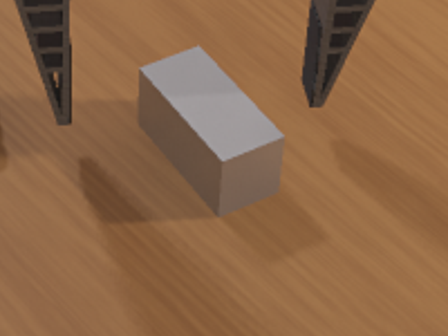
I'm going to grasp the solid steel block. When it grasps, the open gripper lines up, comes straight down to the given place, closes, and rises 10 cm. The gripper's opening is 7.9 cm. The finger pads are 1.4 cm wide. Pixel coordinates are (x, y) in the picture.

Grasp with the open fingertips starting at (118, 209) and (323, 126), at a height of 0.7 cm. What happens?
It's held firmly, and lifts cleanly.
